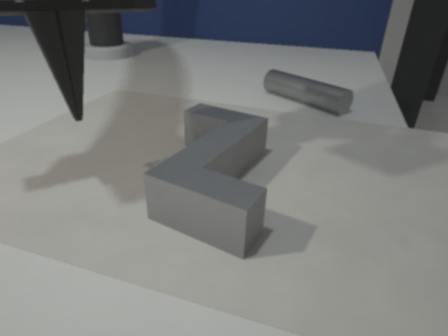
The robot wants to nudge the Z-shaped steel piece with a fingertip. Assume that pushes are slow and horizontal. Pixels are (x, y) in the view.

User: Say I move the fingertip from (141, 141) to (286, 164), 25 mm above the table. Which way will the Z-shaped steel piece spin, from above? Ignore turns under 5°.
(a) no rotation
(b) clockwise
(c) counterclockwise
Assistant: c
